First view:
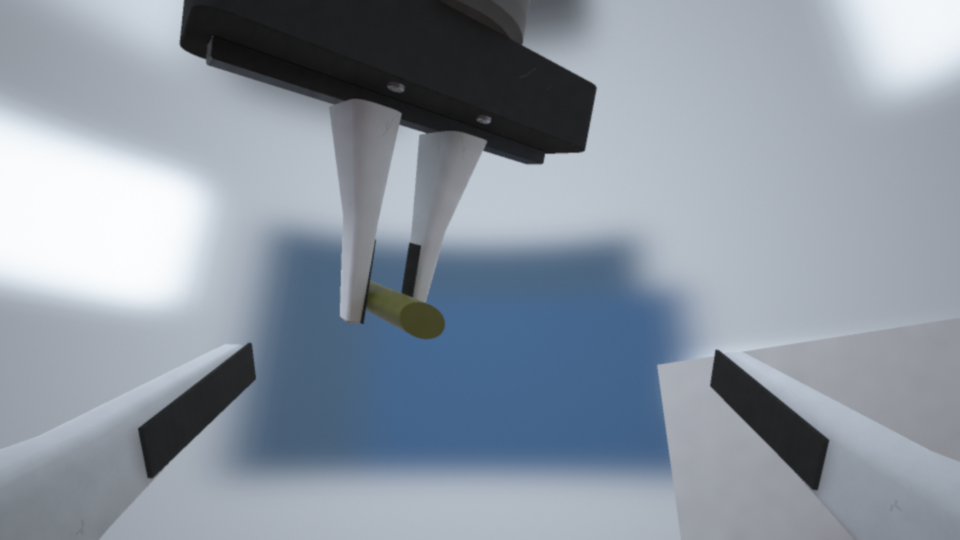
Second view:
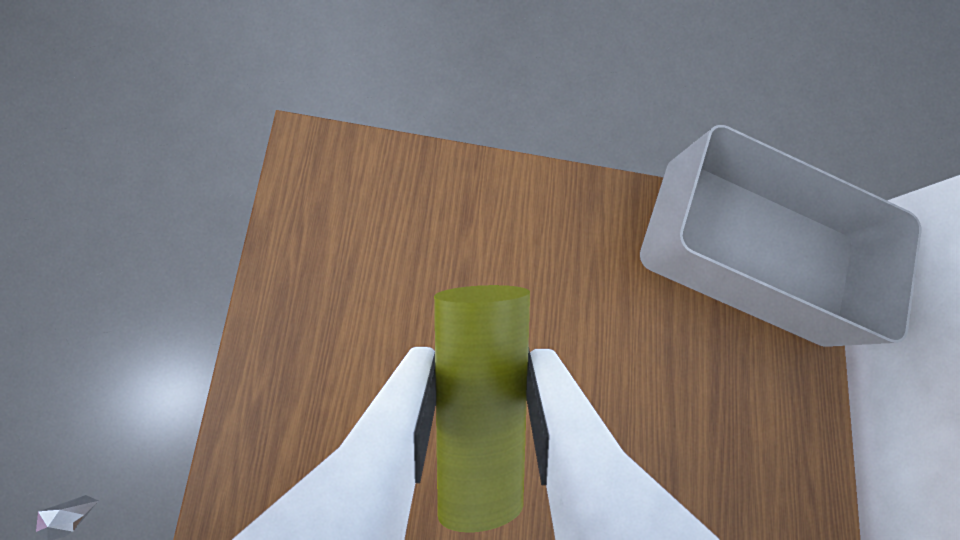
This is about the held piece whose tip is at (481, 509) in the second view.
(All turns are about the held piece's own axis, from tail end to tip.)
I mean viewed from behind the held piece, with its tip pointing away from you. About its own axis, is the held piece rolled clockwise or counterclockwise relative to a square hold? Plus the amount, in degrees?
Counterclockwise, 19°
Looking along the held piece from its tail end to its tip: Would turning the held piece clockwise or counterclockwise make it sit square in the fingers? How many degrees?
Clockwise, 19°
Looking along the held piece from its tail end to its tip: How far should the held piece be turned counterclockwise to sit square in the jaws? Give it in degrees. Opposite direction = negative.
-19
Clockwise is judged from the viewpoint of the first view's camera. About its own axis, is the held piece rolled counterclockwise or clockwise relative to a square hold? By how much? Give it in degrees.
Clockwise, 19°
